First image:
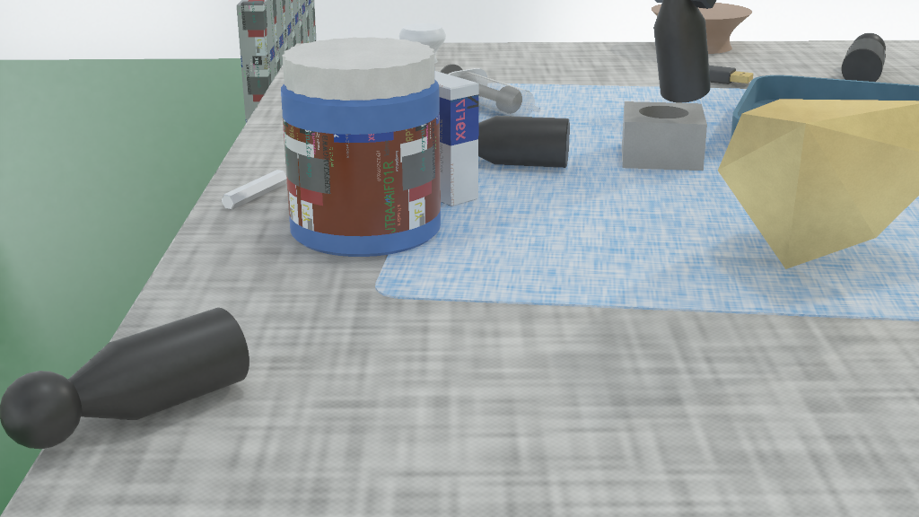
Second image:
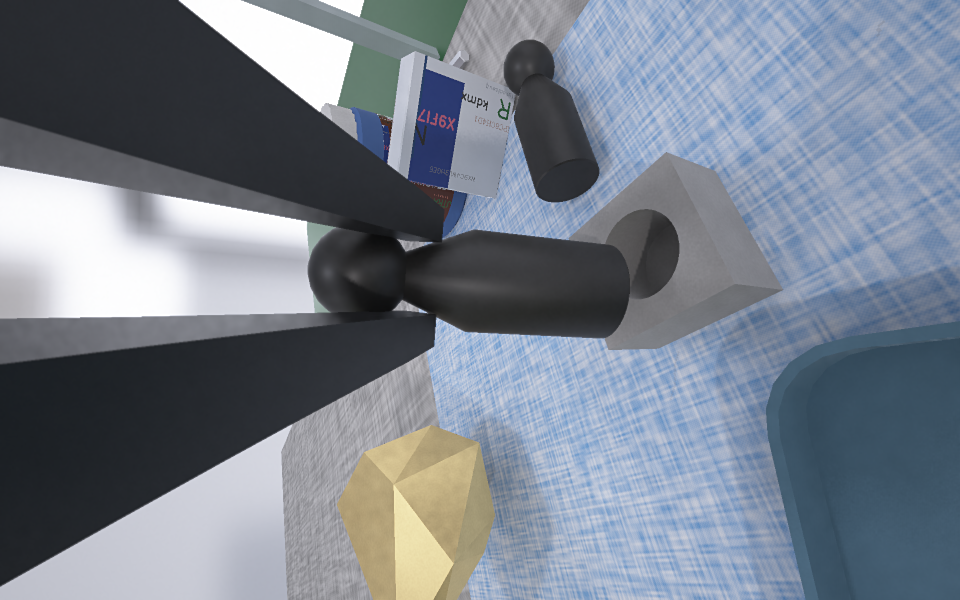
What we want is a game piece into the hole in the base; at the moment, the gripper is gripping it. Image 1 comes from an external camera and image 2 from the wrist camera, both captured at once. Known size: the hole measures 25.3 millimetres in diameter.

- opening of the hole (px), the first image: [663, 112]
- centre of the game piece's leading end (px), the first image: [685, 90]
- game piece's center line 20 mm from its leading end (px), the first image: [682, 55]
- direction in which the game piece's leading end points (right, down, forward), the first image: [0.20, 0.79, 0.58]
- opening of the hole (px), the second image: [637, 254]
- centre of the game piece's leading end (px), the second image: [603, 291]
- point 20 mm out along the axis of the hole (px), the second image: [587, 246]
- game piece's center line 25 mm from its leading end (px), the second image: [513, 284]
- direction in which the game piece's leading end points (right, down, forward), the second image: [0.96, 0.06, 0.26]
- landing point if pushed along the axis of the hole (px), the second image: [634, 294]
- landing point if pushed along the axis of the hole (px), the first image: [683, 115]
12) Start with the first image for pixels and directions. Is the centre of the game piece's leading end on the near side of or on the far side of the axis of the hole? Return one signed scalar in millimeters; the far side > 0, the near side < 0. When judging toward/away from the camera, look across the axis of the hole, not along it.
-5.0
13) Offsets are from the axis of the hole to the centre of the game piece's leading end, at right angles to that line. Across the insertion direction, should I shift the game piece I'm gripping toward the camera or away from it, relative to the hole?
I should shift it away from the camera.
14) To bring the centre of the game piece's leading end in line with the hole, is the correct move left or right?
left
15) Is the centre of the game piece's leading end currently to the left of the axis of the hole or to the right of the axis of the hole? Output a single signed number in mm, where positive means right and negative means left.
10.0
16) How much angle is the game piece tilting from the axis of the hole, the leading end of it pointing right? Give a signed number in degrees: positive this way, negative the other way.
8.3
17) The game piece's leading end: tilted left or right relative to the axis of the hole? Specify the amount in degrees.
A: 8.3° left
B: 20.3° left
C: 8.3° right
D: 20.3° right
C
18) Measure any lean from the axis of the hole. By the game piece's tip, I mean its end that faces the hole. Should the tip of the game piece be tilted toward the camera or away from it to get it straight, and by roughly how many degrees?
Toward the camera, 15.7°
